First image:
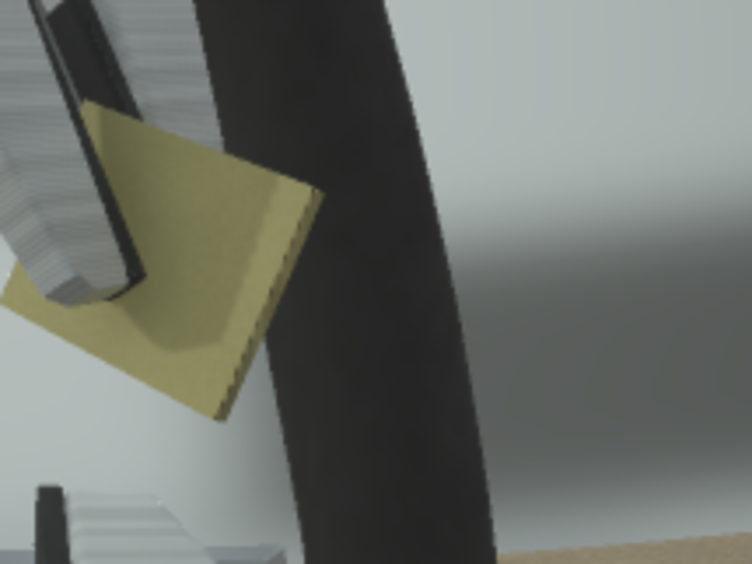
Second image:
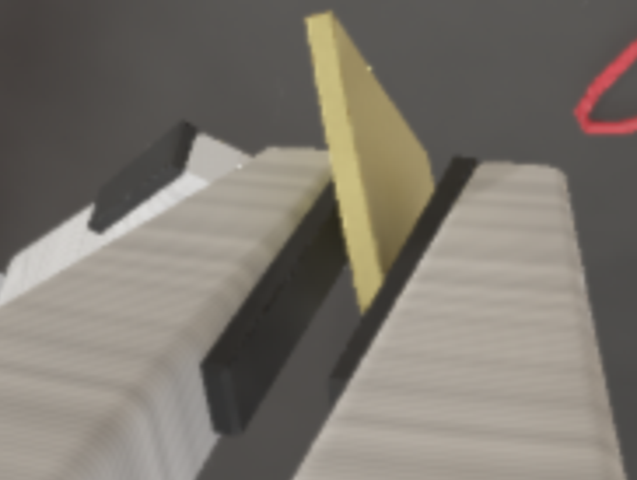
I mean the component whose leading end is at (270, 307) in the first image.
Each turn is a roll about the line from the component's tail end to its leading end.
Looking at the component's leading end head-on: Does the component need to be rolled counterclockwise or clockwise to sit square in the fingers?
counterclockwise
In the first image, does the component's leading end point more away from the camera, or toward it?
toward
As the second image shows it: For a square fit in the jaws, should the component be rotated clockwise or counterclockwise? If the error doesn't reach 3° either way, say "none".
clockwise
